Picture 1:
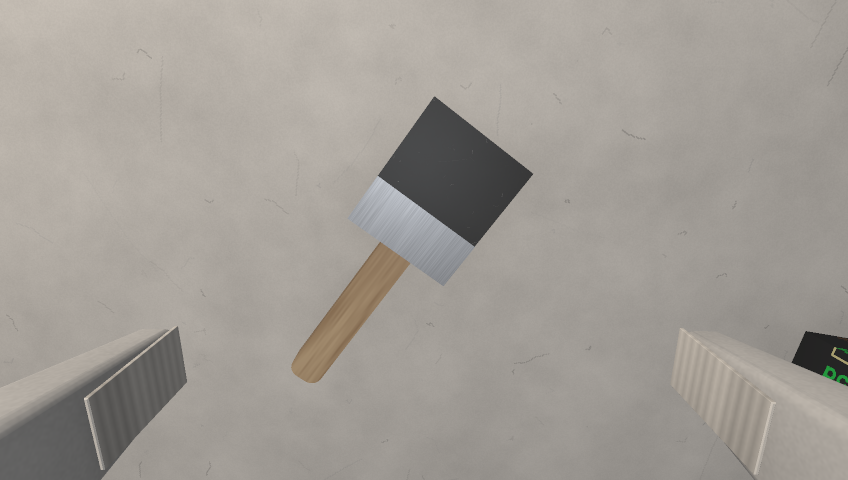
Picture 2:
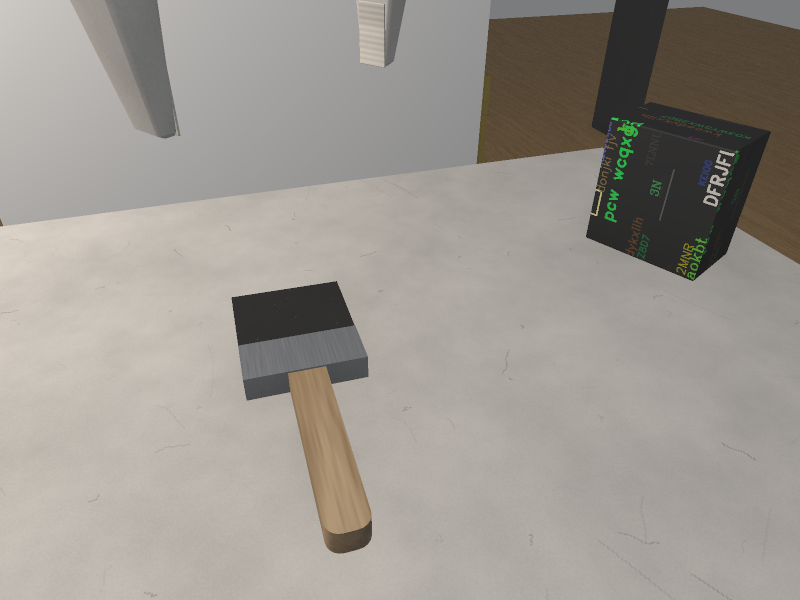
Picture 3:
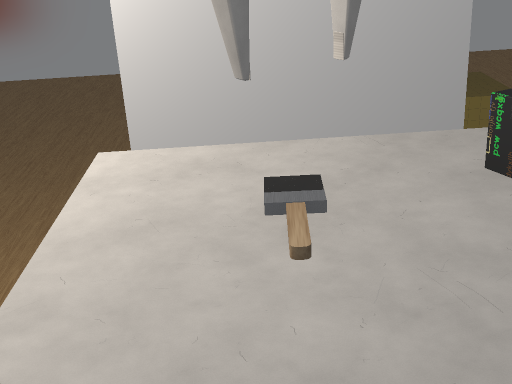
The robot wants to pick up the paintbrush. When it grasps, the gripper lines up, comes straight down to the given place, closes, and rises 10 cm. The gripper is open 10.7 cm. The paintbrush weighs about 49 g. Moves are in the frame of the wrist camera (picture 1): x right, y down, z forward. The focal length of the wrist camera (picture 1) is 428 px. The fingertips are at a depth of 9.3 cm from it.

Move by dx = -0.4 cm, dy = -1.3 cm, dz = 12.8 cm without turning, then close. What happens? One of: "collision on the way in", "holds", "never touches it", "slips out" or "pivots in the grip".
holds

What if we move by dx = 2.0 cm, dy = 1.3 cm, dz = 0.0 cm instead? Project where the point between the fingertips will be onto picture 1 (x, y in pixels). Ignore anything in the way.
[518, 415]

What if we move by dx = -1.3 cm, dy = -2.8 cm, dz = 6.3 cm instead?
[389, 231]

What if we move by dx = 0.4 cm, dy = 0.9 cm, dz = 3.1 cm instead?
[441, 357]

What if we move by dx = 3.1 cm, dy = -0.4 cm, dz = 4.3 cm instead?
[524, 307]
